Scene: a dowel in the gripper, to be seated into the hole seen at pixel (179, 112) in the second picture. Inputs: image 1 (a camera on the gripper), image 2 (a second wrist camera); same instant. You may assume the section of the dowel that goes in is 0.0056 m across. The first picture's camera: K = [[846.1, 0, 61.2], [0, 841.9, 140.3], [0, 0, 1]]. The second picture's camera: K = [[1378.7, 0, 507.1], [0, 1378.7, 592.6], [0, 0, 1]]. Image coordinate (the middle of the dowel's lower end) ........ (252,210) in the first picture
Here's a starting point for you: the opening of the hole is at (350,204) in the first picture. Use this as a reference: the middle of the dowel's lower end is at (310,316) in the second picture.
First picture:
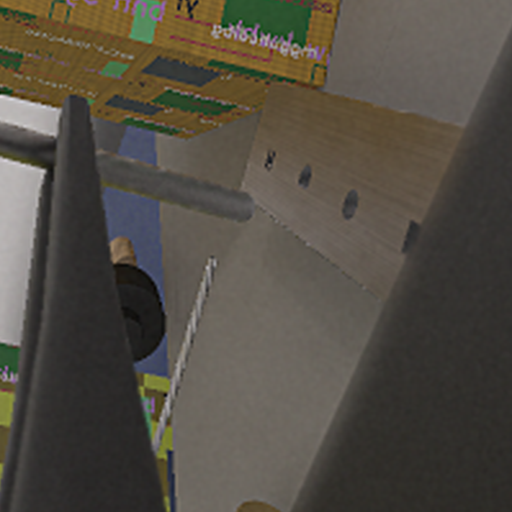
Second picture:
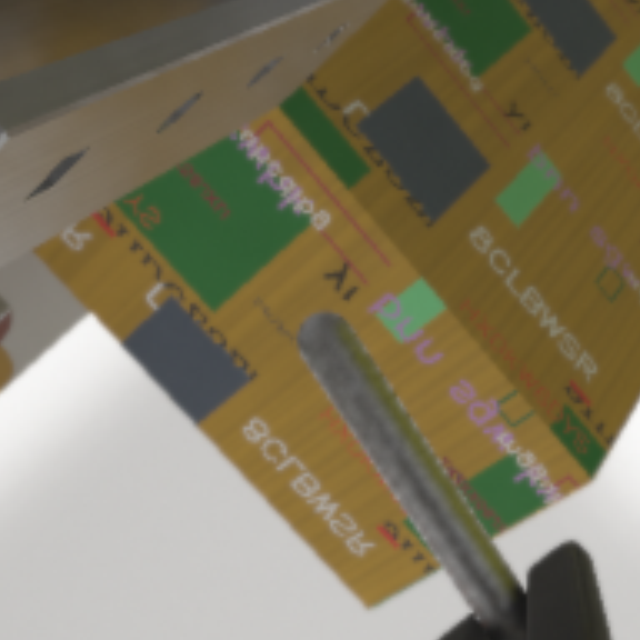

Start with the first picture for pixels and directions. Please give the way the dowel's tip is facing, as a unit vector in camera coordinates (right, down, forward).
[0.93, 0.27, 0.26]

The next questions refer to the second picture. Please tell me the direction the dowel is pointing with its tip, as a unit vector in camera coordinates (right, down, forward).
[-0.55, -0.83, -0.15]

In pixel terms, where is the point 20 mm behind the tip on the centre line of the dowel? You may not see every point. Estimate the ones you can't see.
(426,491)

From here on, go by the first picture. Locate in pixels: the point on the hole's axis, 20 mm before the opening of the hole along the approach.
(250,181)

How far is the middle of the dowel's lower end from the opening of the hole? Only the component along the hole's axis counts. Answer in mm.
23 mm

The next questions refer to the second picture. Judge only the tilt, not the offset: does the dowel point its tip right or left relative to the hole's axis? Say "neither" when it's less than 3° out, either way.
Right

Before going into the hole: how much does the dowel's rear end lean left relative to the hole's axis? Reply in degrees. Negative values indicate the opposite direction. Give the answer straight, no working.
8

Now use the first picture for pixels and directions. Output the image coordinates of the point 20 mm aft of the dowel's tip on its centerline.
(148,180)

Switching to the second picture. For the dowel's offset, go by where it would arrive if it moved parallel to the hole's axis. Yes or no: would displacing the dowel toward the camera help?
No

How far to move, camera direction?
15 mm away from the camera.

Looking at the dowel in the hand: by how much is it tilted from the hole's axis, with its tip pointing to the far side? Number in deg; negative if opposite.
8

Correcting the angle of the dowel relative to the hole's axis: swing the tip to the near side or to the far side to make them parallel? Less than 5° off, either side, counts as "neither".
Near side

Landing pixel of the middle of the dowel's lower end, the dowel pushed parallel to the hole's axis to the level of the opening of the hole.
(138,121)

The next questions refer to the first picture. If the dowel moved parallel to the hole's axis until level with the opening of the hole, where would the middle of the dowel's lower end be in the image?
(377,239)

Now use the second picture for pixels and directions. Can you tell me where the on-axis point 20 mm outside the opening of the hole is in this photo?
(314,267)

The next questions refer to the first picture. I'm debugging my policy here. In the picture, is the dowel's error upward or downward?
Downward

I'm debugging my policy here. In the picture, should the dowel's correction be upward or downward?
Upward

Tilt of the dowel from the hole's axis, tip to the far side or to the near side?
Far side

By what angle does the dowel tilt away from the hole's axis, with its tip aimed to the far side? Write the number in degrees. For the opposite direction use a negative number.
11

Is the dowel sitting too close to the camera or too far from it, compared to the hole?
Too close

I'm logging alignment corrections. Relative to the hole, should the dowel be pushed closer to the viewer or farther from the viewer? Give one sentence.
It should be pushed farther from the viewer.

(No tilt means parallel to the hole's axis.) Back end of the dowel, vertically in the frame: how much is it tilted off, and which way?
2°, up
